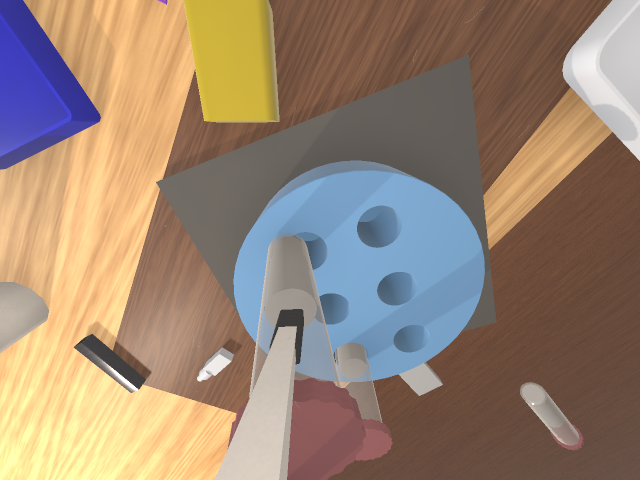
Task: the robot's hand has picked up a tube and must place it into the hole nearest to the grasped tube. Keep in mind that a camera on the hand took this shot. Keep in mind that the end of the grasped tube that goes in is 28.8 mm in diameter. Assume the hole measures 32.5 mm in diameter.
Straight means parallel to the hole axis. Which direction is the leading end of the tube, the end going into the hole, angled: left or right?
left
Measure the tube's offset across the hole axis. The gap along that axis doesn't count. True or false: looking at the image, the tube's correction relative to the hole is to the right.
True
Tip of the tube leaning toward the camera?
No
